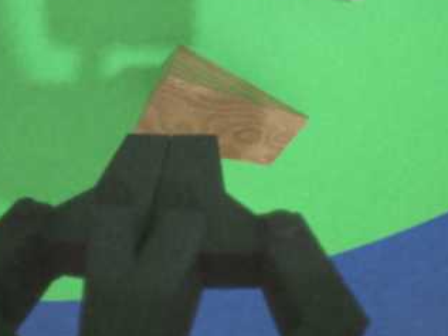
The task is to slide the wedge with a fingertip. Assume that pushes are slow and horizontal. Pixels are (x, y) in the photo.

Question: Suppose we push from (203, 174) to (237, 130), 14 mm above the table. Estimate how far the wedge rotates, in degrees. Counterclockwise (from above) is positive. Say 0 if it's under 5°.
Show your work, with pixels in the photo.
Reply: In the photo, it goes mostly up.
The center of mass is at (208, 110).
The push's line passes right of the center of mass.
Pushing up, right of the center of mass, turns it counterclockwise.
Answer: 30
